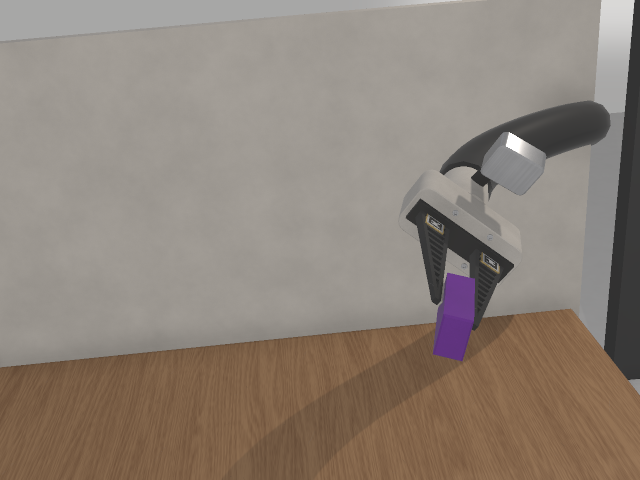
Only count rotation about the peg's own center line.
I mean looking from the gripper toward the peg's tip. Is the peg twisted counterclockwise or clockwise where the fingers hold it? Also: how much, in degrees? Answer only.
clockwise, 24°
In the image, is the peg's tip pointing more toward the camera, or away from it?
toward
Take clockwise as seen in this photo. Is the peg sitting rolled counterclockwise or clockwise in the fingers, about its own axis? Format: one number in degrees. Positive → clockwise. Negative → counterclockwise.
-24
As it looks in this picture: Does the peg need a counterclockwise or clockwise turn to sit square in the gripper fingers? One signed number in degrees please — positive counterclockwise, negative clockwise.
-24
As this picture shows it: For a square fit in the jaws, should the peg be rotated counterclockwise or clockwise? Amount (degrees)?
clockwise, 24°
